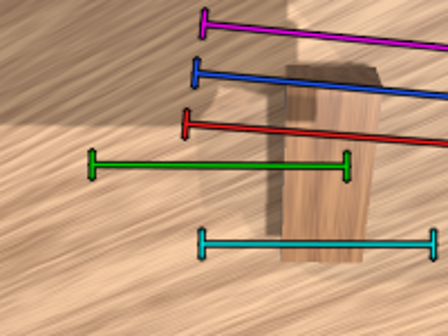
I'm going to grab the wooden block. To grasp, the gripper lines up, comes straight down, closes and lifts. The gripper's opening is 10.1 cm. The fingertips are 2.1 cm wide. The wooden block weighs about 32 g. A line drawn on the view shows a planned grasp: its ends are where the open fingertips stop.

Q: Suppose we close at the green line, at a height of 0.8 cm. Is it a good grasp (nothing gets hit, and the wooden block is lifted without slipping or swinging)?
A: No.
